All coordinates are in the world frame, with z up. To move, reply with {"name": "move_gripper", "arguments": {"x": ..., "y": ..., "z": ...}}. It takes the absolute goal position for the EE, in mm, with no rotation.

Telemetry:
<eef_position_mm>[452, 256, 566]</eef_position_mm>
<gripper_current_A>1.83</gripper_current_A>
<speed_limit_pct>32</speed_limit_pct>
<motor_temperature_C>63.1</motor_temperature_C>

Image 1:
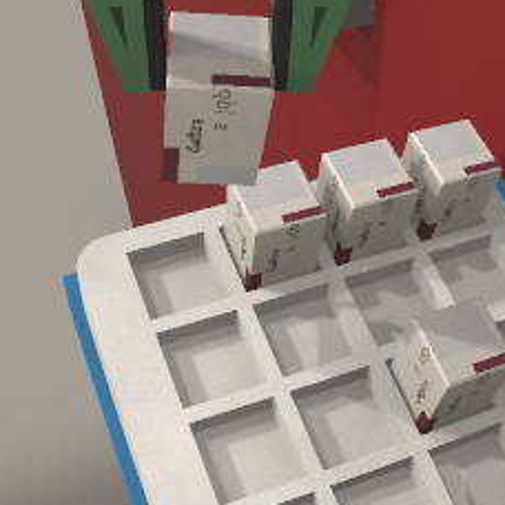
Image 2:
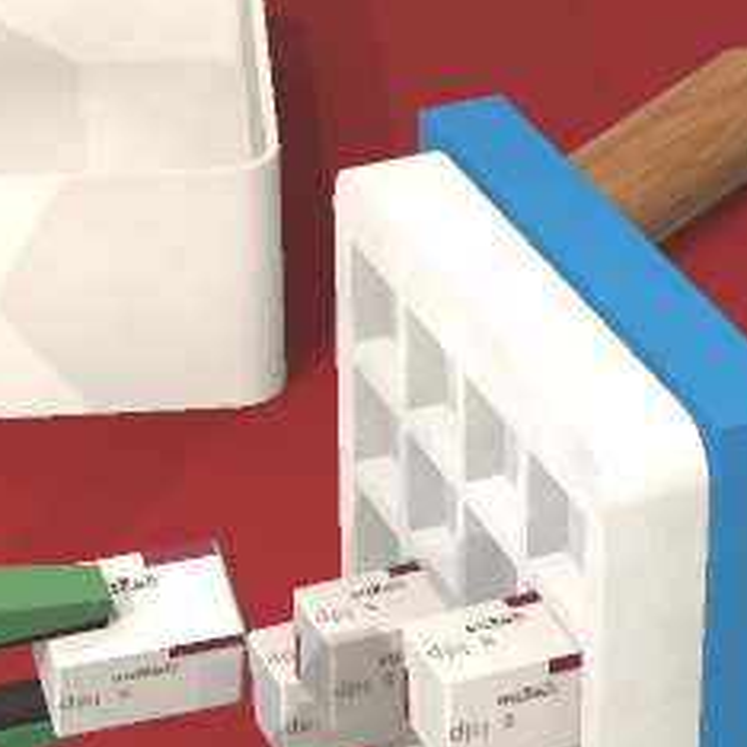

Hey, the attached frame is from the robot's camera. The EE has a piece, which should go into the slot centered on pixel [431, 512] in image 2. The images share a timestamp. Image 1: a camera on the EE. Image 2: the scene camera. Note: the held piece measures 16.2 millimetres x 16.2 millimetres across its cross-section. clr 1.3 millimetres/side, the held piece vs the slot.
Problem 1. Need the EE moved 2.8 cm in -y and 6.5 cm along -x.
{"name": "move_gripper", "arguments": {"x": 387, "y": 228, "z": 566}}
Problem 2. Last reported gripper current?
1.83 A
